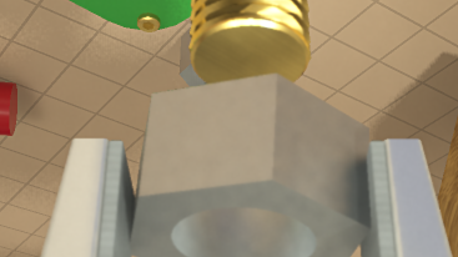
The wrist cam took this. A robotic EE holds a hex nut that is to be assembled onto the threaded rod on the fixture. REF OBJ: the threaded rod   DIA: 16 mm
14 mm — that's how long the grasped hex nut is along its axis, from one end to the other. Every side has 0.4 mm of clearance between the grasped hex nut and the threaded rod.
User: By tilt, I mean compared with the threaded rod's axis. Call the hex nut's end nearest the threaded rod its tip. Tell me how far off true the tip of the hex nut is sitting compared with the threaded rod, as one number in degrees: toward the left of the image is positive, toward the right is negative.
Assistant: -3°
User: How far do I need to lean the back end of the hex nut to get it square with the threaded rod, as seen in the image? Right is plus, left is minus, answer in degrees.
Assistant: 3°
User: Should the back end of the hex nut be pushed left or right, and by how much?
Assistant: Right, 3°
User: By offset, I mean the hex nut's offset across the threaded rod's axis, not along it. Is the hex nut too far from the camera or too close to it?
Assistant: Too far from the camera, by 0.8 mm.
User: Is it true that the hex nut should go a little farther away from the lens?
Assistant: No
